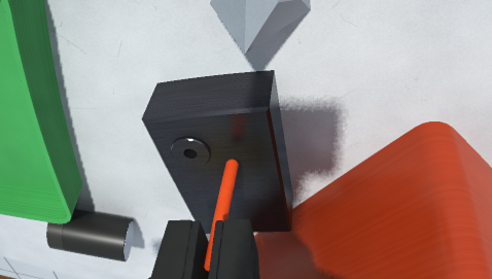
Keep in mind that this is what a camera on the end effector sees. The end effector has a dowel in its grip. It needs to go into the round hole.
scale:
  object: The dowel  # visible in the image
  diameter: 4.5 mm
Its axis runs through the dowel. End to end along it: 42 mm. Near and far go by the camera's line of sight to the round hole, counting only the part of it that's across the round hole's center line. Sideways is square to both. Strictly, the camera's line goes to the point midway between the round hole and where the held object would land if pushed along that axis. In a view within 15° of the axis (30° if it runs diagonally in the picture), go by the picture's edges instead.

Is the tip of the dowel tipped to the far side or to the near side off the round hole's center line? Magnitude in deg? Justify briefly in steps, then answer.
If it were straight, the dowel would be seen about 49° from end-on
It's seen about 50° from end-on
Its back end leans 50 - 49 = 1° to the far side, so its tip points to the near side
=> Near side, 1 deg

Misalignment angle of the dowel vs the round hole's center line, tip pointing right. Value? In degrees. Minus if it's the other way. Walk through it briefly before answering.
Tip at (233,160)
20 mm back along its center line: (223,206)
If it were straight, that would be at (225,206)
The difference has a component of 2.4 px left
At about 3.03 px/mm, that's 2.4 / 3.03 = 0.8 mm
Its back end leans asin(0.8 / 20) = 2° that way, so its tip points right
=> +2

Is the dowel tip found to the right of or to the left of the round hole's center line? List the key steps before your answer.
Tip at (233,160), round hole at (190,153)
Gap along the axis ≈ 3.1 mm
Pushed straight in, it lands at (234,154)
Its miss has a component of 43.1 px right
Scale that way ≈ 2.72 px/mm
Offset = 43.1 / 2.72 = 15.8 mm
=> Right

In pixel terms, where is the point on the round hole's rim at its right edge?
(197,155)

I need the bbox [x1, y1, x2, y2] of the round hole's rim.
[183, 149, 197, 158]

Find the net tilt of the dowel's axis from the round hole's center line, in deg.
2 deg

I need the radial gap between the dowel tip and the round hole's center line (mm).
16.5 mm
